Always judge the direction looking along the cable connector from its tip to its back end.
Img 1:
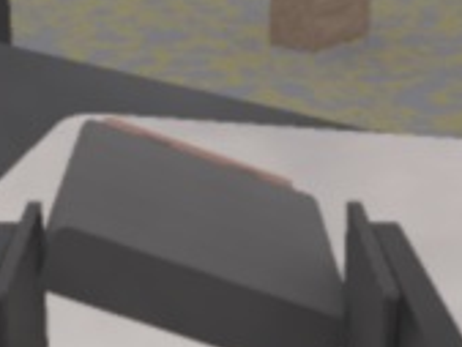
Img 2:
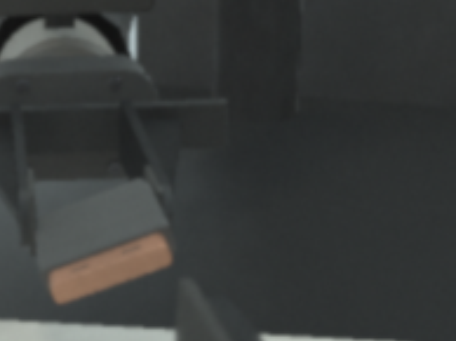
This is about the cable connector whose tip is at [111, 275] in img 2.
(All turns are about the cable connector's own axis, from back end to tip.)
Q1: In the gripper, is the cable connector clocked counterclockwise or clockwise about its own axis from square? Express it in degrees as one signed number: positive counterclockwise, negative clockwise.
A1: 20

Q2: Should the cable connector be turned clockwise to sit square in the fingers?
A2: yes

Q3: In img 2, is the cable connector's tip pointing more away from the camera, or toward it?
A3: toward

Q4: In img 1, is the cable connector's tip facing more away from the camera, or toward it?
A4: away
